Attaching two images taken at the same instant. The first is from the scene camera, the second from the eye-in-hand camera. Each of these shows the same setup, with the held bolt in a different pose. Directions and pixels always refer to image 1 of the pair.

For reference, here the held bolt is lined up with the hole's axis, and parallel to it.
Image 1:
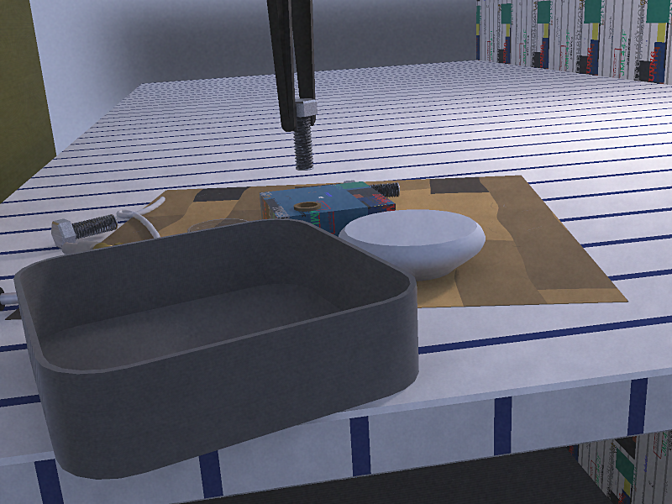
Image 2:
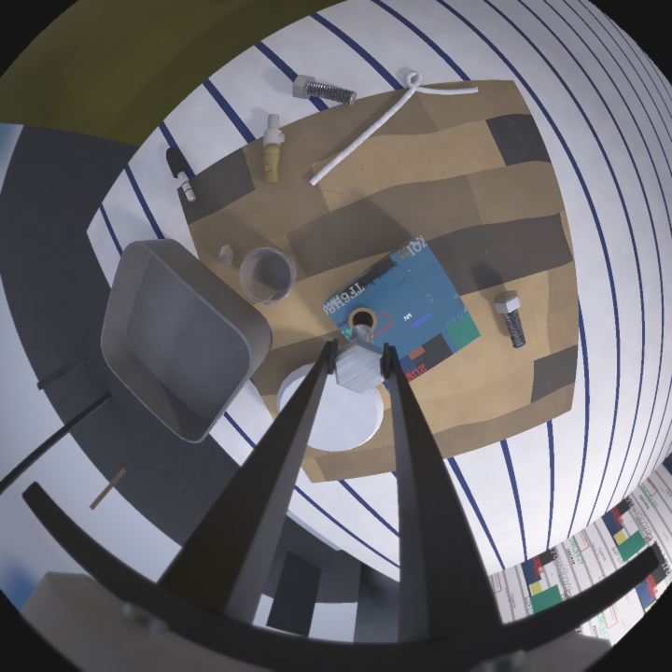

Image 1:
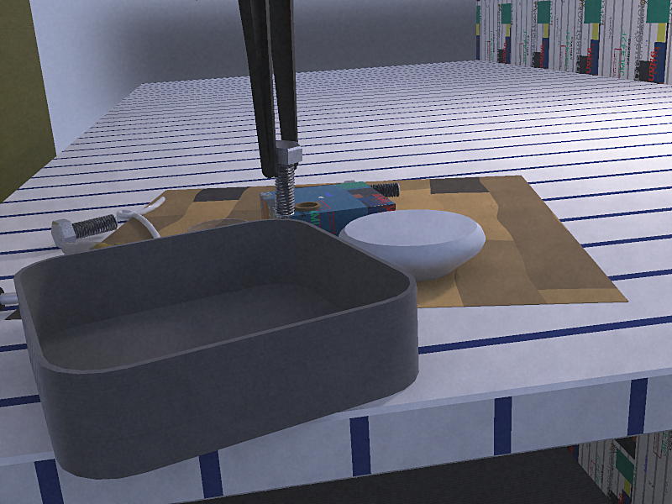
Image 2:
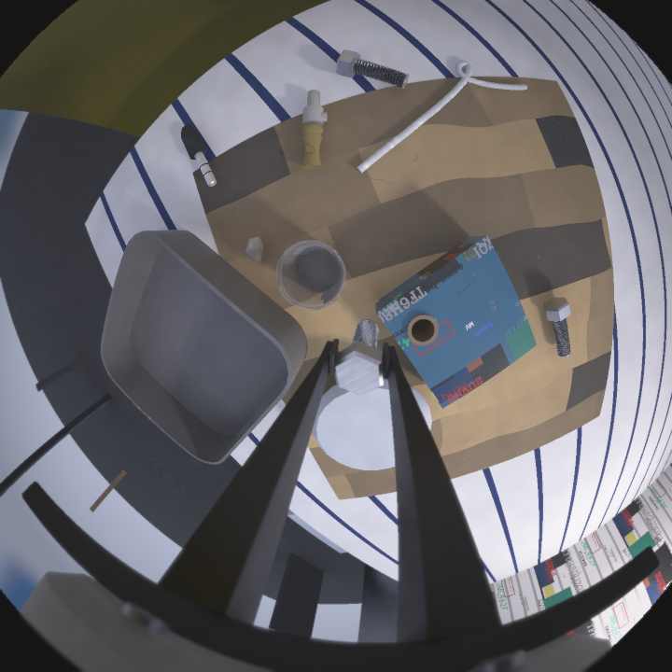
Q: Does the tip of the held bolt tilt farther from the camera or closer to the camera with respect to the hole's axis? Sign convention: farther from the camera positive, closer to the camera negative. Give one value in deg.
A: 7
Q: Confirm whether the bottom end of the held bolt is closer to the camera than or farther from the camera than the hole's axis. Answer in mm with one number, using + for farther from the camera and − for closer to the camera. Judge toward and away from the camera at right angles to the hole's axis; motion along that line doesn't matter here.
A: -26.8

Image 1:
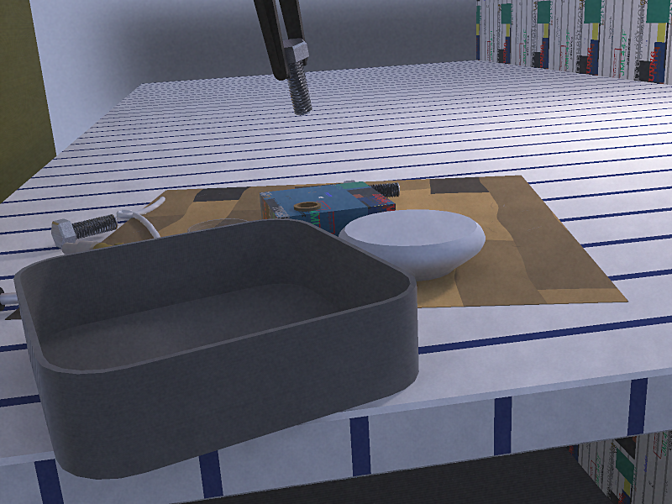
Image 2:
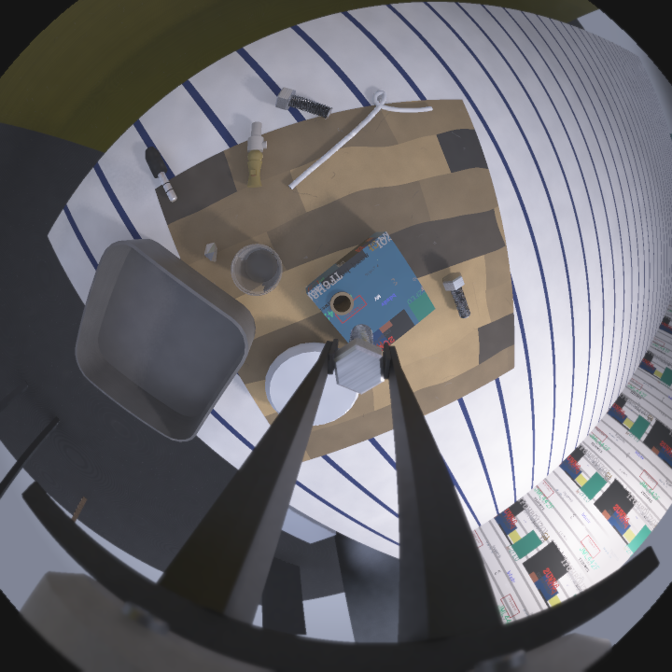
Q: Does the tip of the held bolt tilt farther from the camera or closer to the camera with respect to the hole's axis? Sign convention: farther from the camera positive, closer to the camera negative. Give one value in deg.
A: 13
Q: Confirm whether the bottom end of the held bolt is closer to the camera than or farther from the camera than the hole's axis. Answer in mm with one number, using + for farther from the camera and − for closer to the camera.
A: -0.4

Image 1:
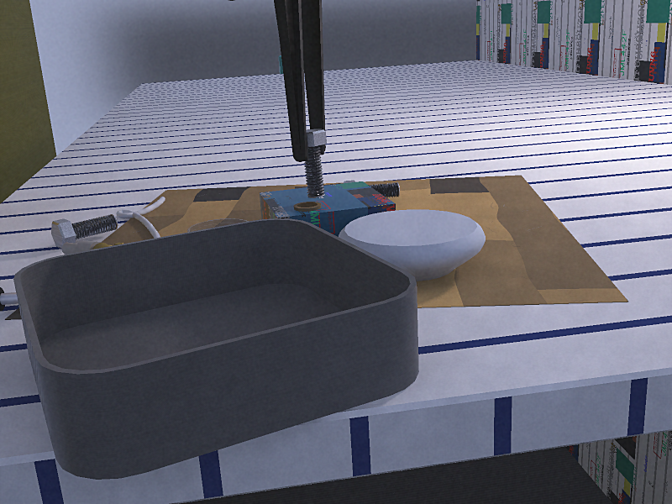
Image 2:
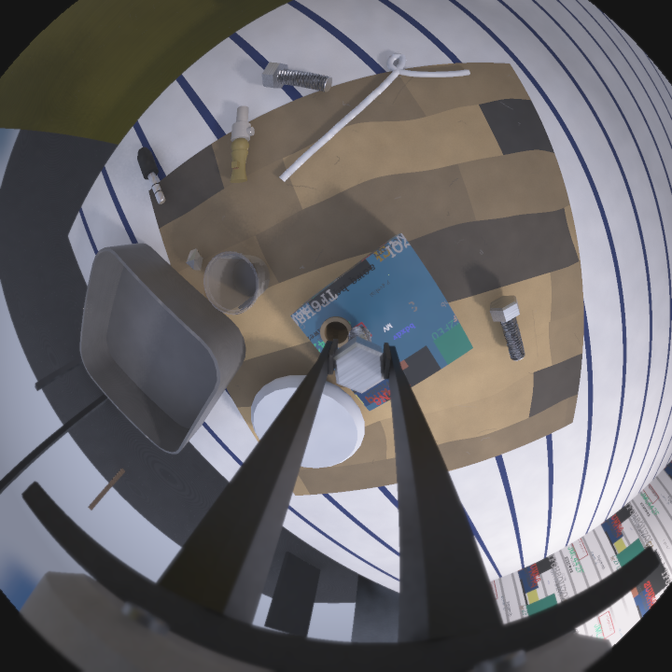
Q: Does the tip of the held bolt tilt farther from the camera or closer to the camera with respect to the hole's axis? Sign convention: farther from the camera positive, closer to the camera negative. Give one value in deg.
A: -3
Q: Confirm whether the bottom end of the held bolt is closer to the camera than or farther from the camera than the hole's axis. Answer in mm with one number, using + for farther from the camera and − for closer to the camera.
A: 11.4

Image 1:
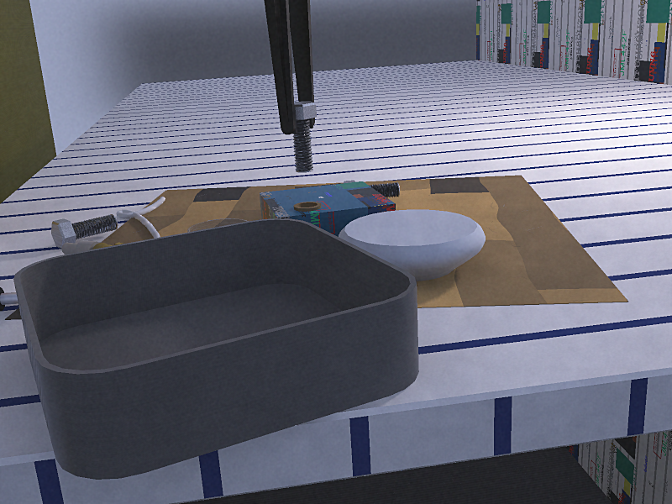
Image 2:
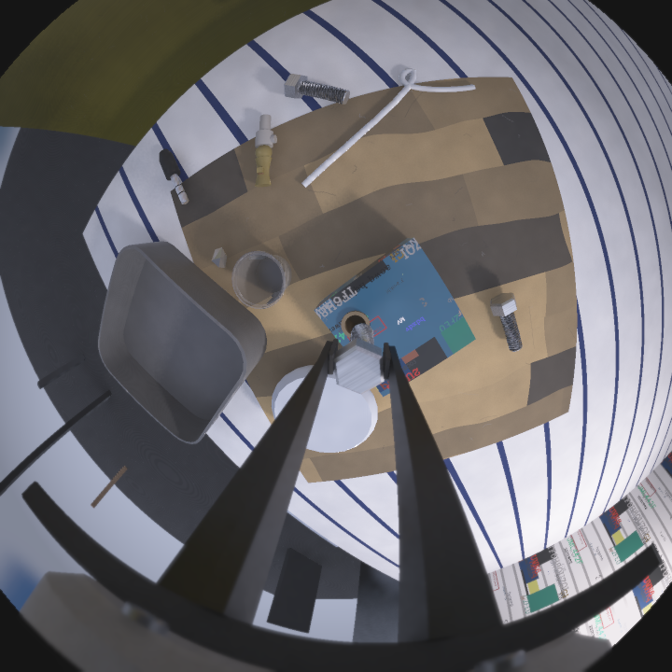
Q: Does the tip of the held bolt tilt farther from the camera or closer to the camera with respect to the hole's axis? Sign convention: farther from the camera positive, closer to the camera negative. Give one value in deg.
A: 0
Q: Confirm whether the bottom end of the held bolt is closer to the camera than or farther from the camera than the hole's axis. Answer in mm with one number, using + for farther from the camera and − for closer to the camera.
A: 5.4
